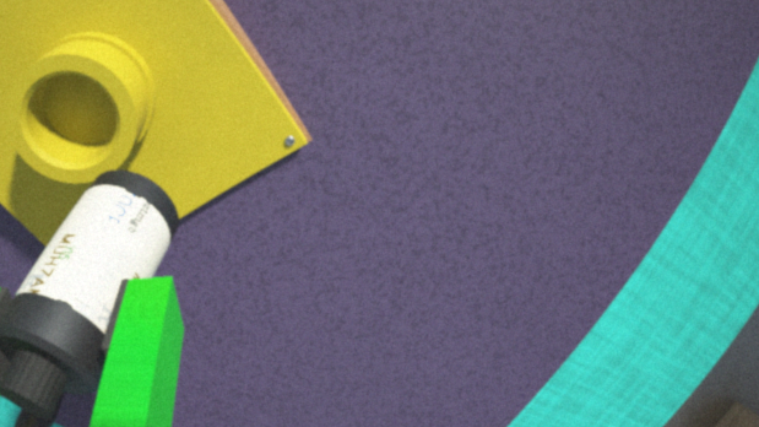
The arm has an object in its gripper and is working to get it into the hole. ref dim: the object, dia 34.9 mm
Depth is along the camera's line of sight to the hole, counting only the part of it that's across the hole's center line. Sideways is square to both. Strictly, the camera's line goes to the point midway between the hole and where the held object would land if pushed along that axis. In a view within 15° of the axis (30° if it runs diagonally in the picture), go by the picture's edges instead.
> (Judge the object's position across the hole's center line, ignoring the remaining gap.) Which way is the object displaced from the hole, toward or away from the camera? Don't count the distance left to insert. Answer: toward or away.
away
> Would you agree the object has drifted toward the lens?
No
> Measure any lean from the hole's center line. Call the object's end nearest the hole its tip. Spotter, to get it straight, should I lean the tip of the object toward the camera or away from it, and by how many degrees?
Away from the camera, 19.5°
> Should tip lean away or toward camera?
away
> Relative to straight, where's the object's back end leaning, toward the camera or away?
It's leaning away from the camera.
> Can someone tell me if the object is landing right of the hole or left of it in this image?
It's landing right of it.
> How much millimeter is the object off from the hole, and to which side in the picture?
37.9 mm to the right
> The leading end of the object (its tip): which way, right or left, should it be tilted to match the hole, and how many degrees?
Left, 5.9°
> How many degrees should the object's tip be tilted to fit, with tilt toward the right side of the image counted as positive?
-5.9°
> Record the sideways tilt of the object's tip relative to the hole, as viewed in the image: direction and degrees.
Right, 5.9°
